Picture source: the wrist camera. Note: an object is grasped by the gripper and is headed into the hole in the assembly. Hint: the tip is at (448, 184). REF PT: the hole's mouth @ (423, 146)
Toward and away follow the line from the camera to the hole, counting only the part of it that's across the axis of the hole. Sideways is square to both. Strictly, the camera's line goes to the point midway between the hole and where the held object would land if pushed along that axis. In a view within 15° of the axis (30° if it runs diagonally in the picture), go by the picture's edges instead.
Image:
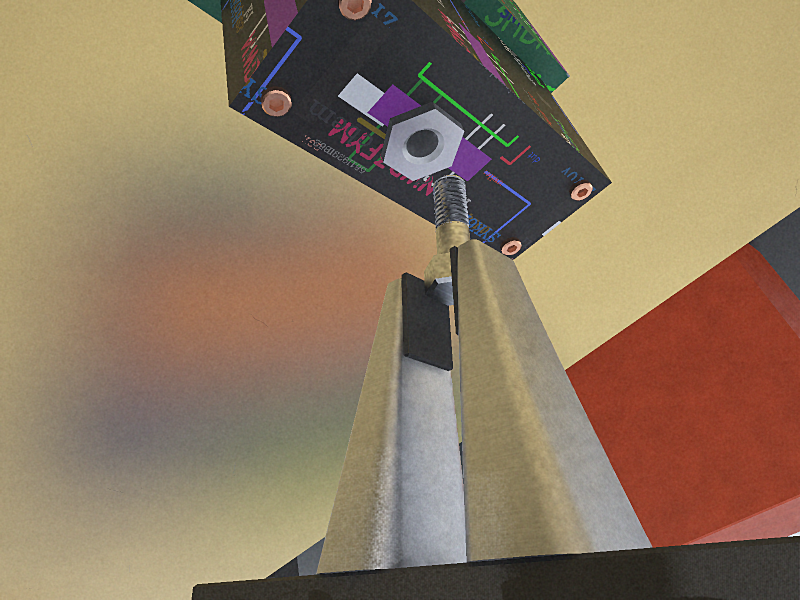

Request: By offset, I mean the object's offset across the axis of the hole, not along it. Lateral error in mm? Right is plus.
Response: 2 mm
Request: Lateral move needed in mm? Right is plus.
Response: -2 mm
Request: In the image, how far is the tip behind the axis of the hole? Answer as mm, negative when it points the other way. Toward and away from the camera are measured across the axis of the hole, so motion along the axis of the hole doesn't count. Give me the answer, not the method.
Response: +3
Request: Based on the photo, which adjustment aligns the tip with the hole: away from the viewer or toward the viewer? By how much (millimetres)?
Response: 3 mm toward
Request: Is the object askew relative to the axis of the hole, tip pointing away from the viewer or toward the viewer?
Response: toward
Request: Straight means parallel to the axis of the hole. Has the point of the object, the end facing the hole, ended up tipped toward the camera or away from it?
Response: Toward the camera
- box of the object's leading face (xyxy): [433, 174, 464, 194]
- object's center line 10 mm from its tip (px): (452, 230)
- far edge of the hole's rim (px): (428, 158)
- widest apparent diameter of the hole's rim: 34 px
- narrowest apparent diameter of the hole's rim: 26 px
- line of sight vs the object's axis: 52 deg
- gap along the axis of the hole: 9 mm
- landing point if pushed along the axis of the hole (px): (436, 154)
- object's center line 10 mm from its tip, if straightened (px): (464, 222)
